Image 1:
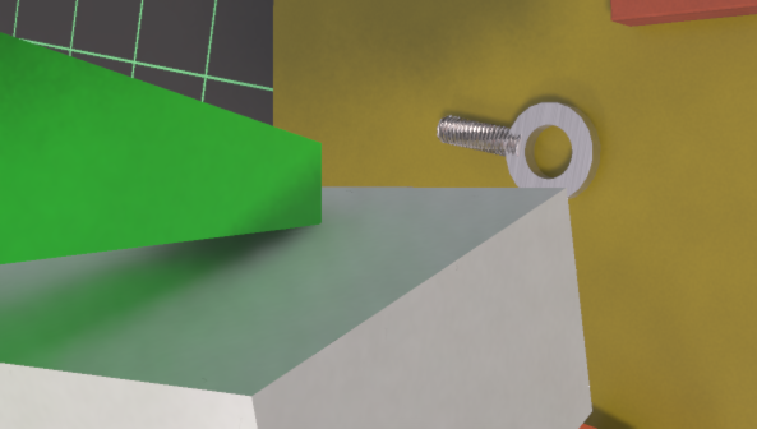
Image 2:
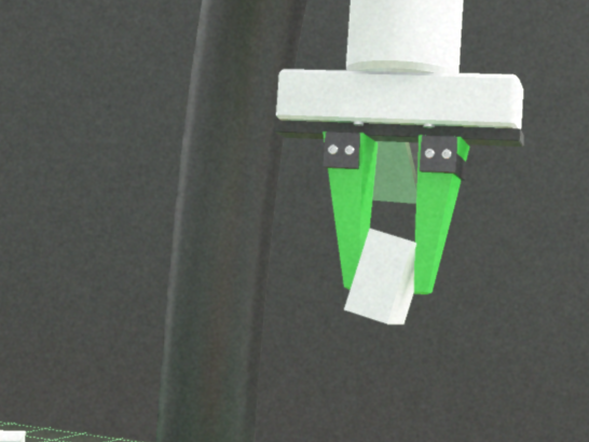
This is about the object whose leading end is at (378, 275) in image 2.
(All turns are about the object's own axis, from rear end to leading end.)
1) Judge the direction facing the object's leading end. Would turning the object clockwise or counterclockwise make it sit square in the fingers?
Counterclockwise

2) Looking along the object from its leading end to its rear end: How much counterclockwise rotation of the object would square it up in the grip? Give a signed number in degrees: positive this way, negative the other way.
+14

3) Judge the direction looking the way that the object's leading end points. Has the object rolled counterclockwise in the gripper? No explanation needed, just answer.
Yes
